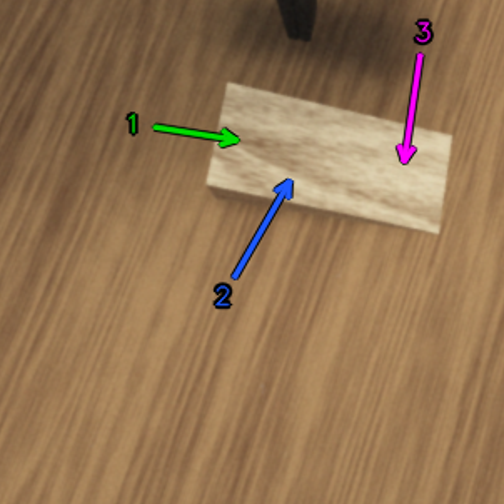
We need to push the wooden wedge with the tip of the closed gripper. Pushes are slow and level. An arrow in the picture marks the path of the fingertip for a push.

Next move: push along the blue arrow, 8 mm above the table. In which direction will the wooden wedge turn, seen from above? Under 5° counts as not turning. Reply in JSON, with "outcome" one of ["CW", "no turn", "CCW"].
{"outcome": "no turn"}
